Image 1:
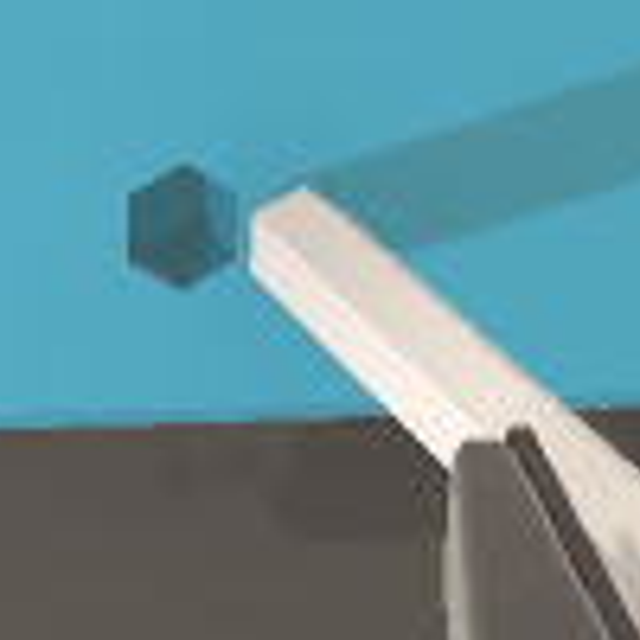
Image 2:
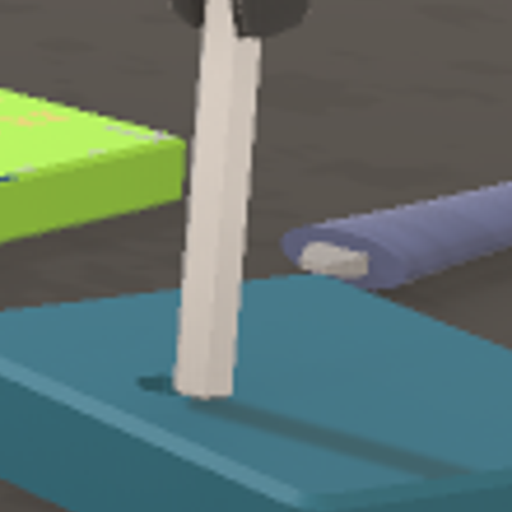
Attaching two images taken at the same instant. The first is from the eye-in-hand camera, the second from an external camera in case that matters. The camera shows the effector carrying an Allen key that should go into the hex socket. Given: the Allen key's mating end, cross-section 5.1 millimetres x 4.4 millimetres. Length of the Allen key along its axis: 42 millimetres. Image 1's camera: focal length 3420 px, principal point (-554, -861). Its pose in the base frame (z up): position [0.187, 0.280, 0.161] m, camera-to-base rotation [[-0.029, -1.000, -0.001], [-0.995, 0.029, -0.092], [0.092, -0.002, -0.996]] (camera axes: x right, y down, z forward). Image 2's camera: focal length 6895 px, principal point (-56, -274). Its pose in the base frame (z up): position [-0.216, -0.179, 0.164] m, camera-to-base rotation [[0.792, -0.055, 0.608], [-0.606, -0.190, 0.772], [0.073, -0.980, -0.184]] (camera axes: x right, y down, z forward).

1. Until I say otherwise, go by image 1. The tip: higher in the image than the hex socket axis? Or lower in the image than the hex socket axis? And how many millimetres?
0 mm

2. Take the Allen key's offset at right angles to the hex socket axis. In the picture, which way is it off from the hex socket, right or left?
right

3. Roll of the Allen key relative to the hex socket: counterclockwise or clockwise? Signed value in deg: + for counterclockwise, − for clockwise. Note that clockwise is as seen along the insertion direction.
-4
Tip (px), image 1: (297, 241)
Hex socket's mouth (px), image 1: (182, 227)
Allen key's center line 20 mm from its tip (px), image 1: (470, 403)
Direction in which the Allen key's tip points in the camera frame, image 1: [-0.09, 0.00, 1.00]
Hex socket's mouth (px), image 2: (168, 385)
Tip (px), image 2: (202, 391)
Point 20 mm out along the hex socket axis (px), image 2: (187, 147)
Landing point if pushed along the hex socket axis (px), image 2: (201, 402)
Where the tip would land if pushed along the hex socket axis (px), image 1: (291, 234)
